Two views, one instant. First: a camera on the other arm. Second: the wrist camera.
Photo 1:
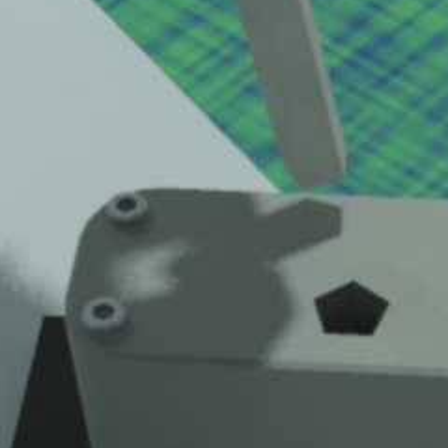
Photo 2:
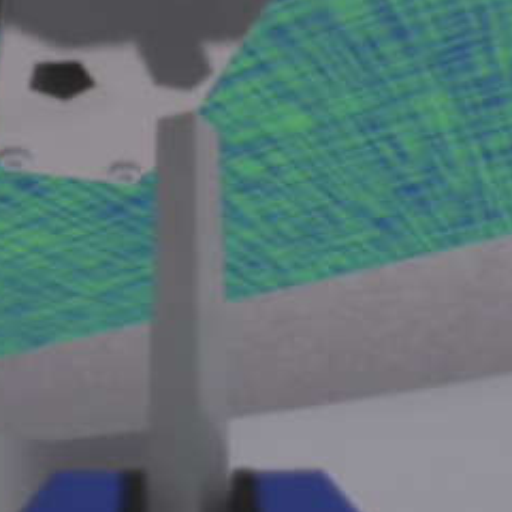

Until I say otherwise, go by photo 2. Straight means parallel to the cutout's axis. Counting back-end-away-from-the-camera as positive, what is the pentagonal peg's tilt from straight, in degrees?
-9 degrees

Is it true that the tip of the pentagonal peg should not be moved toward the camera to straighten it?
No

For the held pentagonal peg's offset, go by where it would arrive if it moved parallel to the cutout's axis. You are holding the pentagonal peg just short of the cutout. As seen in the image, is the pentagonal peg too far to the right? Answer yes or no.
Yes

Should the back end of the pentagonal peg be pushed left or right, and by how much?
Right, 3°

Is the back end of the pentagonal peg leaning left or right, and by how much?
Left, 3°

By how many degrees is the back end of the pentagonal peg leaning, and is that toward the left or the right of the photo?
3°, toward the left.

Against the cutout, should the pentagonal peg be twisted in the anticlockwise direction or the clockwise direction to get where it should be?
clockwise

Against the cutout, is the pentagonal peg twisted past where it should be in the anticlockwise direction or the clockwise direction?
anticlockwise
